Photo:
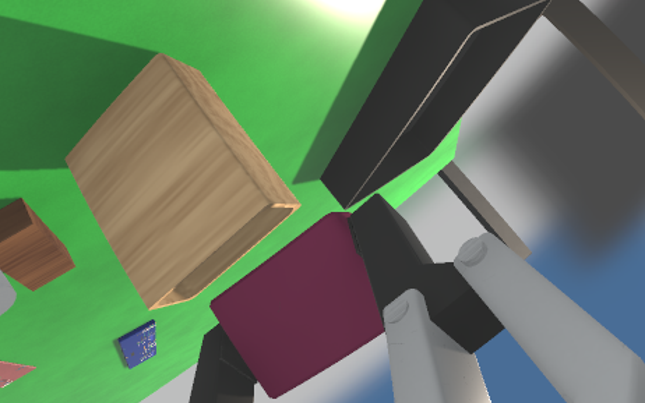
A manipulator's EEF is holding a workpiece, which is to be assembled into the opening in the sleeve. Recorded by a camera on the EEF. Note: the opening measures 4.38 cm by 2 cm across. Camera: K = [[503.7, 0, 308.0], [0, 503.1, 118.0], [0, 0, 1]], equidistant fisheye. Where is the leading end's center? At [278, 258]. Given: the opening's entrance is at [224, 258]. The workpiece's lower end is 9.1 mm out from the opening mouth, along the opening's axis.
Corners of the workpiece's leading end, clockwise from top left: [207, 302], [329, 212], [347, 211], [237, 294]
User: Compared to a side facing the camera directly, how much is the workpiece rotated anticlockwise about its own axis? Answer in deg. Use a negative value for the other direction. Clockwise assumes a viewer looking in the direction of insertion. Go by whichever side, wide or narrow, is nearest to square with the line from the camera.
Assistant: 22
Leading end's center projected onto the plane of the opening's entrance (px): [257, 230]
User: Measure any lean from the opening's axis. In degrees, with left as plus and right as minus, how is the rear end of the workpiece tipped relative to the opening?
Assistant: +3°
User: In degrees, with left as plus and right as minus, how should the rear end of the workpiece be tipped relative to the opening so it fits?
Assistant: -3°
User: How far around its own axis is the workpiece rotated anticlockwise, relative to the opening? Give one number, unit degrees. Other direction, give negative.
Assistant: 0
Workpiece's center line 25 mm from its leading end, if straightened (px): [338, 335]
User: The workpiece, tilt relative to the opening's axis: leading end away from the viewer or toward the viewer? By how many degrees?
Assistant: Toward, 1°
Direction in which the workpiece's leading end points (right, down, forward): [-0.56, -0.75, 0.34]
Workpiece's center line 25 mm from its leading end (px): [334, 338]
